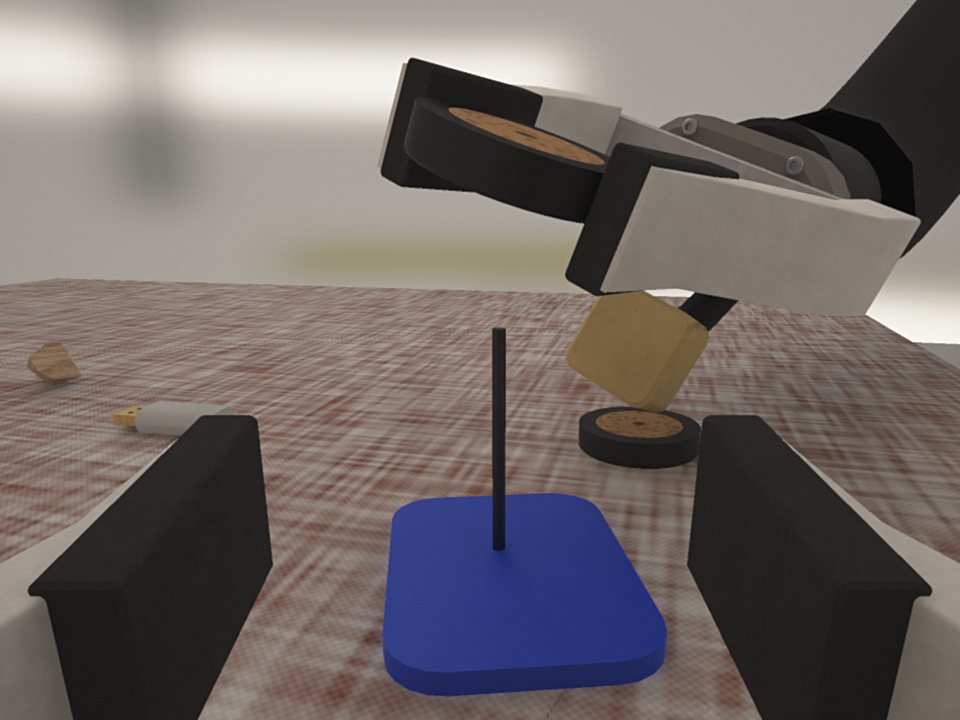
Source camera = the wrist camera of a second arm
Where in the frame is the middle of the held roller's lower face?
(511, 182)

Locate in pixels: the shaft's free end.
(499, 328)

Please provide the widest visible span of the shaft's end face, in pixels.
14

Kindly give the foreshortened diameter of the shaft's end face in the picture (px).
3

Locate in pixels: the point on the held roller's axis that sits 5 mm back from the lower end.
(519, 157)

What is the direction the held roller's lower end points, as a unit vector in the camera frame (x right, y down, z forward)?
[-0.30, 0.86, 0.41]

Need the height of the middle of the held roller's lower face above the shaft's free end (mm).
32

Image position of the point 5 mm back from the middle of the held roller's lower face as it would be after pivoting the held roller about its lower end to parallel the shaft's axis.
(511, 155)

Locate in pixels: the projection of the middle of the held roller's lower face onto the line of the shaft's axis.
(499, 185)

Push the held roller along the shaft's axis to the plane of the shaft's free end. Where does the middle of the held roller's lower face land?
(510, 344)

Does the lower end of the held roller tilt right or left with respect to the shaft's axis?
Left

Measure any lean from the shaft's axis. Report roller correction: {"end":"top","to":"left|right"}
{"end":"top","to":"left"}

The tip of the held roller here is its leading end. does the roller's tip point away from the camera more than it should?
yes

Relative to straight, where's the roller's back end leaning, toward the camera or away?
It's leaning toward the camera.

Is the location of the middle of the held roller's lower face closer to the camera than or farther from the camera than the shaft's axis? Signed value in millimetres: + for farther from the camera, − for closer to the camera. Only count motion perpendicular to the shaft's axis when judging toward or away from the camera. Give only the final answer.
-17

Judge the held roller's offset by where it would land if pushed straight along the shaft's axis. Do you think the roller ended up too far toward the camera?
Yes

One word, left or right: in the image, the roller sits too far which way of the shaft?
right

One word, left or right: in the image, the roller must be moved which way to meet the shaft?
left
